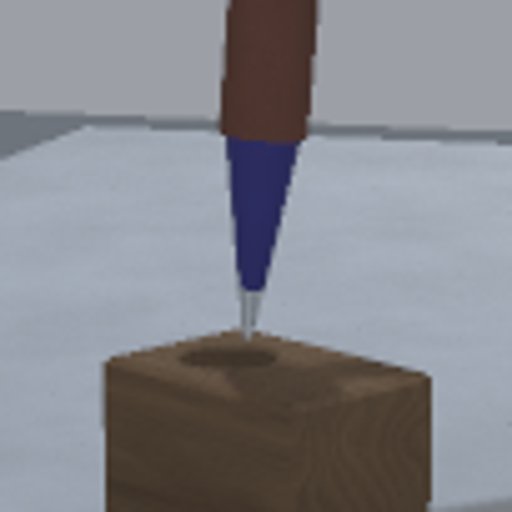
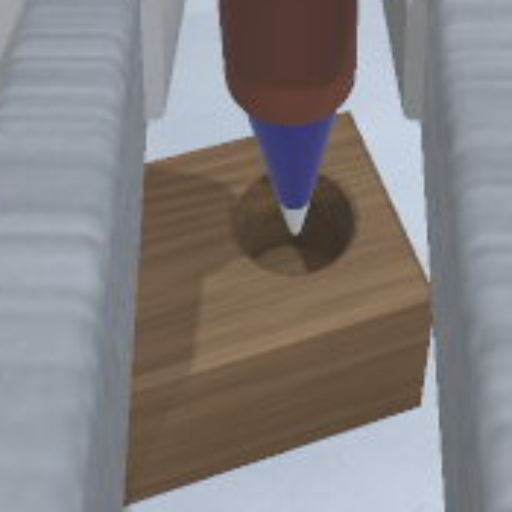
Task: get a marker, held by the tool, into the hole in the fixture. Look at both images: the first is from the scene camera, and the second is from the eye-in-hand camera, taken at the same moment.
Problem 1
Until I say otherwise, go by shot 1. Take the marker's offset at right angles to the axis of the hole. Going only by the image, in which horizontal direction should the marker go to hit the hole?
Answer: Leftward
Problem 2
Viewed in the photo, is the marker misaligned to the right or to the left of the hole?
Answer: Right
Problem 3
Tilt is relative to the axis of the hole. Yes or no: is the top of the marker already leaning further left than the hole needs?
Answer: no
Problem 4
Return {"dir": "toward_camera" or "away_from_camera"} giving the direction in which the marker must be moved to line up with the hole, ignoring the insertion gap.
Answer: {"dir": "toward_camera"}
